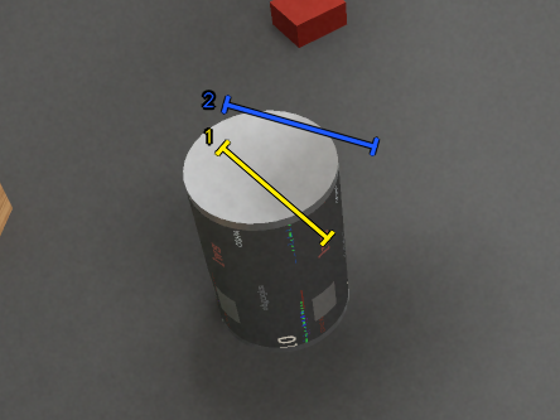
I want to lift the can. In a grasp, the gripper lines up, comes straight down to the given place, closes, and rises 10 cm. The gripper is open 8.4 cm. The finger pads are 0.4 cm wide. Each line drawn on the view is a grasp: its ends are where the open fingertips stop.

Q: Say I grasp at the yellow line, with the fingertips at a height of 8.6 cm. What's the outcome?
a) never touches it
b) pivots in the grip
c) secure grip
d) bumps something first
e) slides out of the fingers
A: c
